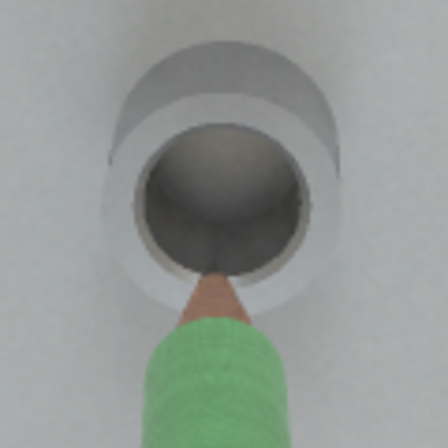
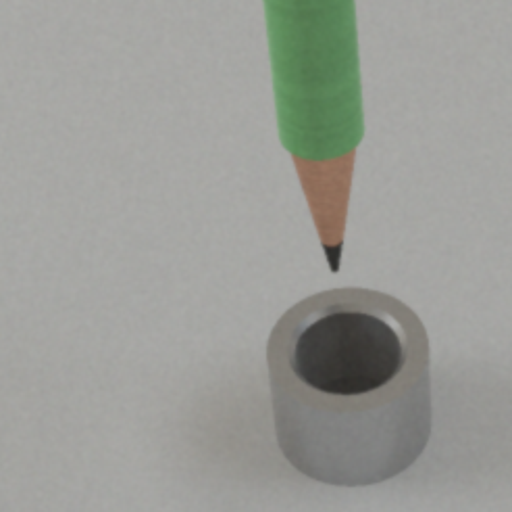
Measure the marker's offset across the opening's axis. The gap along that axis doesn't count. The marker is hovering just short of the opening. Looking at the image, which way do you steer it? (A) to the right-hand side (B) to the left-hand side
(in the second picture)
A

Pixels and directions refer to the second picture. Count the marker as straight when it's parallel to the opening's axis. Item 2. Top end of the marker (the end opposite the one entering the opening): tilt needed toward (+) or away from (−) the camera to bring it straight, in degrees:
2°

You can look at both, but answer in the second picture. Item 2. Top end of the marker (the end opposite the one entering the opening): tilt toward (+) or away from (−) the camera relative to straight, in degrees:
-2°
